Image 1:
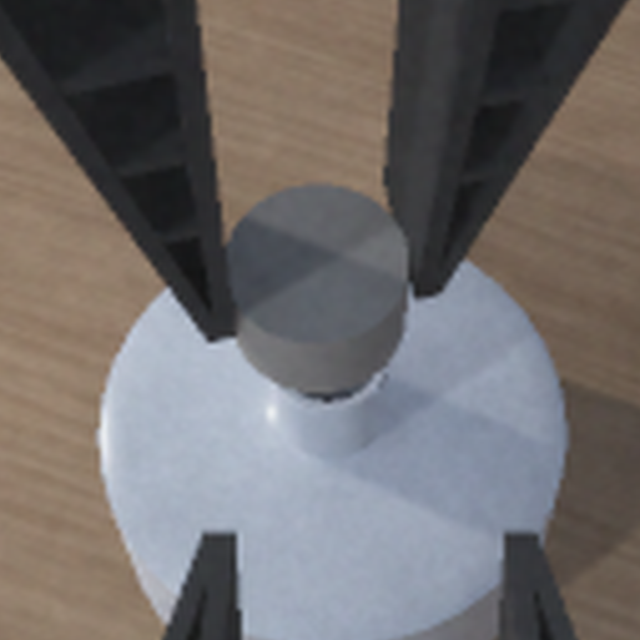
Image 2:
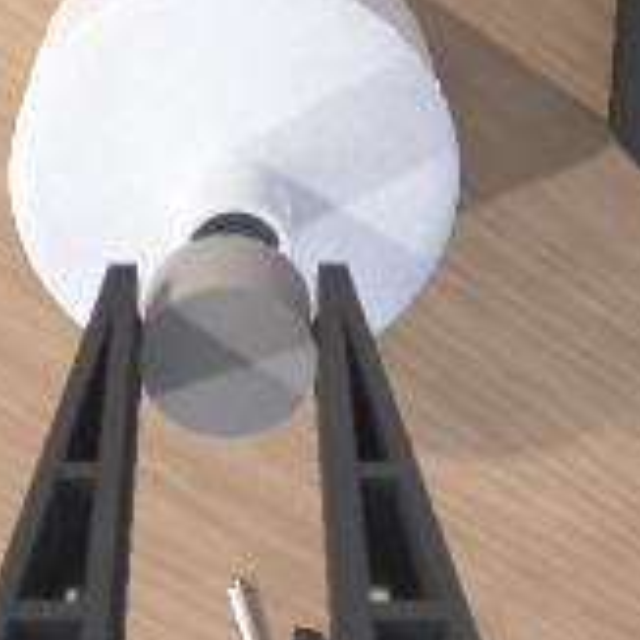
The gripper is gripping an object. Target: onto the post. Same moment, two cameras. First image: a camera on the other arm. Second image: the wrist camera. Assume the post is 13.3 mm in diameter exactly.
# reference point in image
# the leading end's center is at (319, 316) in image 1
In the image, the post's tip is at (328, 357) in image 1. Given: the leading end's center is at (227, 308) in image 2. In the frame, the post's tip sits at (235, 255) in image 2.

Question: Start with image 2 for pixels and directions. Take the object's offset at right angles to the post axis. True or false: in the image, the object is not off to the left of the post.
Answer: False

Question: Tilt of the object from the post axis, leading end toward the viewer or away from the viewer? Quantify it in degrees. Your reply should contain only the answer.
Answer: 0°

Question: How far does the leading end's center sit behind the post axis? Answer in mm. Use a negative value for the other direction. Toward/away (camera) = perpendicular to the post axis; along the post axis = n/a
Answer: +1
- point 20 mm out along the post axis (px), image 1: (323, 264)
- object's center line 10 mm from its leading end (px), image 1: (316, 267)
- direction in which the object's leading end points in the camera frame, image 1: [0.00, 0.31, 0.95]
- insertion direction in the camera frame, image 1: [0.00, 0.32, 0.95]
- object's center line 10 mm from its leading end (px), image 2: (227, 358)
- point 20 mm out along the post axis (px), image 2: (236, 346)
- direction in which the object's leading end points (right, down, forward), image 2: [0.00, -0.52, 0.86]
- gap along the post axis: 11 mm
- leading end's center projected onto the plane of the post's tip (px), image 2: (227, 260)
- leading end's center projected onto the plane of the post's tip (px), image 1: (322, 364)
